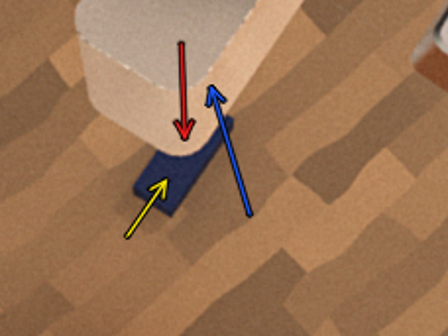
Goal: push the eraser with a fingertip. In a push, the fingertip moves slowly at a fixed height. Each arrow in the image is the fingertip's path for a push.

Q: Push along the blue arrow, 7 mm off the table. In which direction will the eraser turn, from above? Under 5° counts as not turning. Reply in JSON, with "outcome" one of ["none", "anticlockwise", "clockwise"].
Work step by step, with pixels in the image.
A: The push goes from (249, 214) to (211, 87).
In the image, it goes mostly up.
The center of mass is at (183, 156).
The push's line passes right of the center of mass.
Pushing up, right of the center of mass, turns it counterclockwise.
Answer: {"outcome": "anticlockwise"}
